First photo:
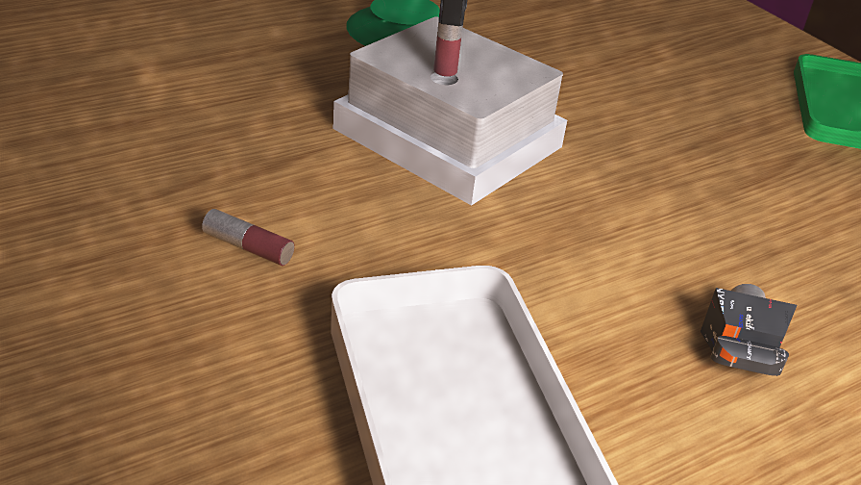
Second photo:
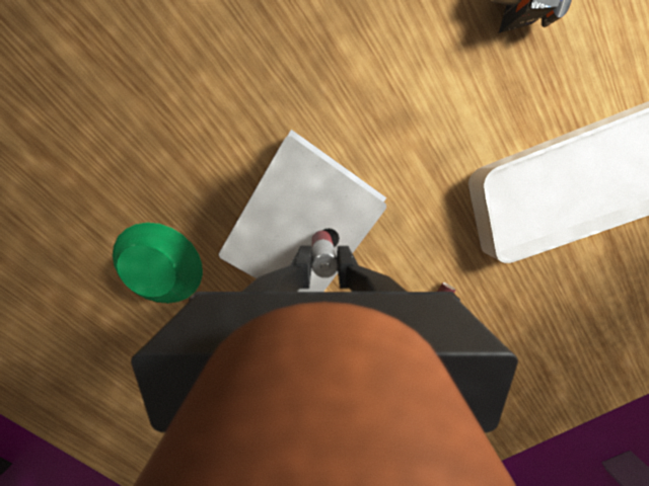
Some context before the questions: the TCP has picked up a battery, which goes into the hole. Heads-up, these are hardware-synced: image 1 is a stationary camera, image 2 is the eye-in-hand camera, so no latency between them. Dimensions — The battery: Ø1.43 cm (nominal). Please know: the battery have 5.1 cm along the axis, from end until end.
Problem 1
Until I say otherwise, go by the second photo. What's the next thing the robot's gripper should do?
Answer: Tilt the battery's tail end 2° left, pivoting on its tip. Move the battery 5.4 mm right. Then push it straight in.
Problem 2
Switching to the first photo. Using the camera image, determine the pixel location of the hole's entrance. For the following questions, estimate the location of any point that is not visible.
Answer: (444, 78)
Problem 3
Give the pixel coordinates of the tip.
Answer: (445, 70)
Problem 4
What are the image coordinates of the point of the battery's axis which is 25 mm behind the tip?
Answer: (449, 32)
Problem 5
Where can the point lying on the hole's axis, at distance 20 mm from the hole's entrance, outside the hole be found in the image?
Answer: (447, 47)
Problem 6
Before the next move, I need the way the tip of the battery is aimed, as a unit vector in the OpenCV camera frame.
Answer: [-0.08, 0.76, 0.64]
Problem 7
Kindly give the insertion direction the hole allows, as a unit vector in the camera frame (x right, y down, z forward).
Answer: [-0.08, 0.79, 0.61]
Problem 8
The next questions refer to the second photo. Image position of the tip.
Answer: (321, 239)
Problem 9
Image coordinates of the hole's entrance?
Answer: (328, 238)
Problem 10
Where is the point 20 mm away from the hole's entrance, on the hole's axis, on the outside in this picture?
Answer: (329, 247)
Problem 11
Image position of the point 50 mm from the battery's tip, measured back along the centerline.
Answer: (325, 266)
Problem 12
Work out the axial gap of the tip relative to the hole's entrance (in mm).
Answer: 2.1 mm
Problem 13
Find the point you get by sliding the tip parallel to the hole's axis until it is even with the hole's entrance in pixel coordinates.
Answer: (321, 238)
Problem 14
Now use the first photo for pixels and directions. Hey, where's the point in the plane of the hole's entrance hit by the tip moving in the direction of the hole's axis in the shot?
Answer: (445, 73)
